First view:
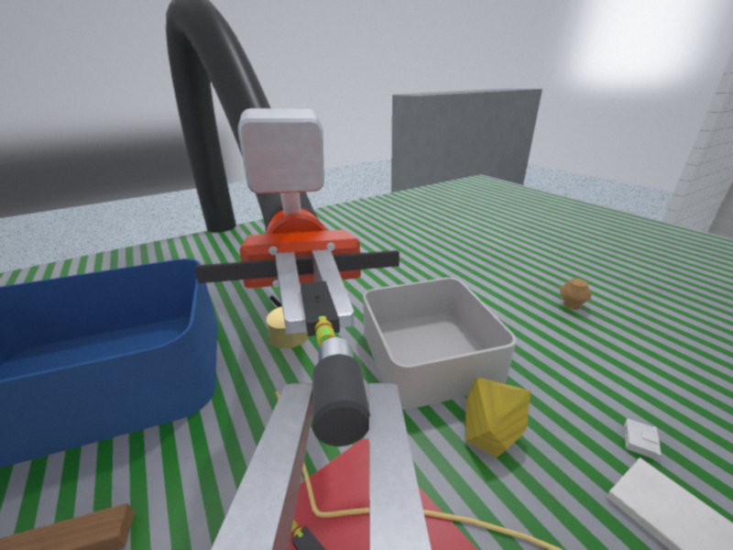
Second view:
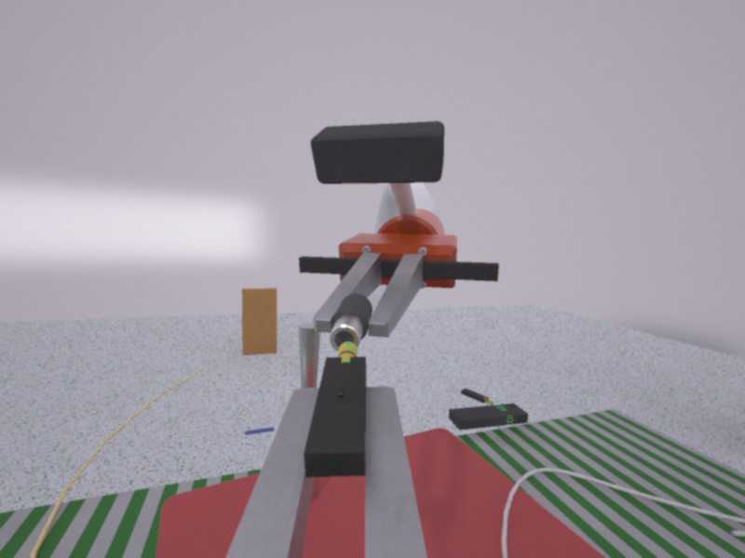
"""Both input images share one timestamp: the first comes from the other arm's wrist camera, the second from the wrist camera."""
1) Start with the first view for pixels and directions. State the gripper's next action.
Swing the held part's back end 6° right, pivoting on its tip. Shift the held part 2.1 mm right. Then slide it straight in.
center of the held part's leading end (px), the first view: [327, 342]
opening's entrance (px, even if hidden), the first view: [335, 351]
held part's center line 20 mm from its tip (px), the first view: [319, 312]
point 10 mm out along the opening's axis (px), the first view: [333, 333]
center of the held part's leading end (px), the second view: [348, 349]
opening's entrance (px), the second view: [344, 339]
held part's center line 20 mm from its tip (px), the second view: [343, 388]
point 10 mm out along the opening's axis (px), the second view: [338, 354]
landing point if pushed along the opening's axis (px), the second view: [351, 341]
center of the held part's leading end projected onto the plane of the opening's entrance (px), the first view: [327, 353]

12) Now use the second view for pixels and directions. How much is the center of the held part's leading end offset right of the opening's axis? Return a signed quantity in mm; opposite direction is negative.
2.1

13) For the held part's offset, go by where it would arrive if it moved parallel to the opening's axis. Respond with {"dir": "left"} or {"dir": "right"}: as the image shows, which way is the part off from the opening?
{"dir": "right"}
